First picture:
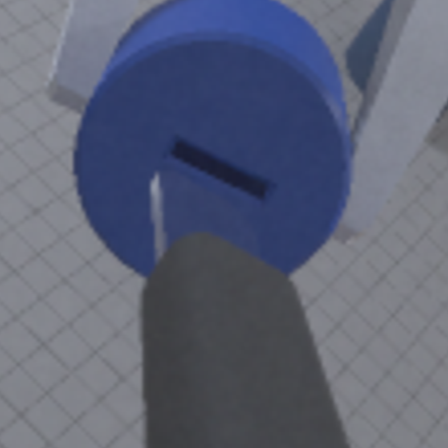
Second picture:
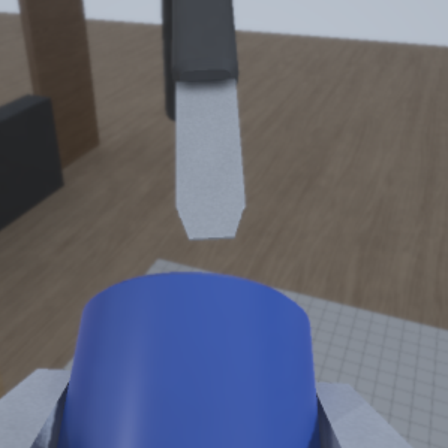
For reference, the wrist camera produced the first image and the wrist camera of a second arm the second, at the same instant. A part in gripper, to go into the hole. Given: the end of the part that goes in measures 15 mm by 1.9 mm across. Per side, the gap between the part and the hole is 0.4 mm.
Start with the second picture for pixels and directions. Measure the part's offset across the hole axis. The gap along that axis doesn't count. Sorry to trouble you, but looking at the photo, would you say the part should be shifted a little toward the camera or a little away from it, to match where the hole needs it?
away
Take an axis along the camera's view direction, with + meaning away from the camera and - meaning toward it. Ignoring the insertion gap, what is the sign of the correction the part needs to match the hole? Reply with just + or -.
+
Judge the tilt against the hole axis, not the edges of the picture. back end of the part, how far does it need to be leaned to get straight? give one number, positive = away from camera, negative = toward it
+6°
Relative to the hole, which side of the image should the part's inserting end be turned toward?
Left
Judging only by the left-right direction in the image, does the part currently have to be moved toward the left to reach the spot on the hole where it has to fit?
Yes
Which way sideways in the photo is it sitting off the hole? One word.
right
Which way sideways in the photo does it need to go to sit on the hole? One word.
left
